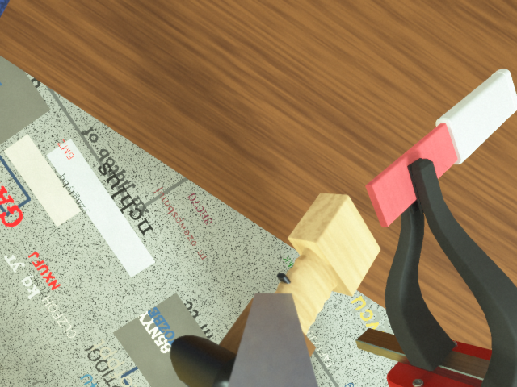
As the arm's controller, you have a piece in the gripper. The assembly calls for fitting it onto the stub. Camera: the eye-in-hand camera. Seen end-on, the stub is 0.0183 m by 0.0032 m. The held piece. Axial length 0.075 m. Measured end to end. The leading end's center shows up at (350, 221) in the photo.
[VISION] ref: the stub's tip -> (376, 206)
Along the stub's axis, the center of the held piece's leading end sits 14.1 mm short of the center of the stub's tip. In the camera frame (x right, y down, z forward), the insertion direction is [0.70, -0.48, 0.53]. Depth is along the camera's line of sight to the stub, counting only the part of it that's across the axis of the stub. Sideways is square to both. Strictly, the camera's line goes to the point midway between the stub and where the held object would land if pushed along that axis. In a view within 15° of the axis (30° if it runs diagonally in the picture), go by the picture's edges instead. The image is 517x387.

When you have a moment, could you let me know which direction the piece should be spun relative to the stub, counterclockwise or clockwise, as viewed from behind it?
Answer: Counterclockwise
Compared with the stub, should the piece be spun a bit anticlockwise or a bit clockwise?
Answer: anticlockwise
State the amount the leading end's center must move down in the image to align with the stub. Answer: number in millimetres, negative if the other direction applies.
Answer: 2
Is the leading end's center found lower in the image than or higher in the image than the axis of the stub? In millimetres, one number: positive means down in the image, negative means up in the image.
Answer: -2
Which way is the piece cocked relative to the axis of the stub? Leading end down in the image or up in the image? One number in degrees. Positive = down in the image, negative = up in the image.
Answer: -13.2
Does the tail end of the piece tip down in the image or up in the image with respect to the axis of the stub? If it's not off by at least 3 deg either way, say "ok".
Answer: Down
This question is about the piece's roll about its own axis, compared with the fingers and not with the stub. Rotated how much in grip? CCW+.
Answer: +23.5°
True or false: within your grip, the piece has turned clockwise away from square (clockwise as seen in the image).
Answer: False
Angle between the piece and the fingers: 40.0 deg
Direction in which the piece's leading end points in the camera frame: [0.57, -0.70, 0.43]
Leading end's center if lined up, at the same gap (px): (354, 226)
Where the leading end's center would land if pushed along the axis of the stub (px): (373, 201)
